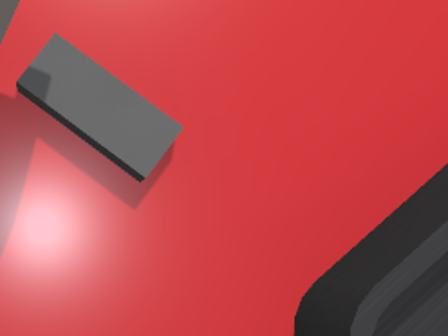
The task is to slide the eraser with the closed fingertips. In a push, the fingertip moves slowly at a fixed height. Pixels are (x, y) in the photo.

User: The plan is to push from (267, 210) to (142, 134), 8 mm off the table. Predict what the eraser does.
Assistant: It slides along with almost no turn.
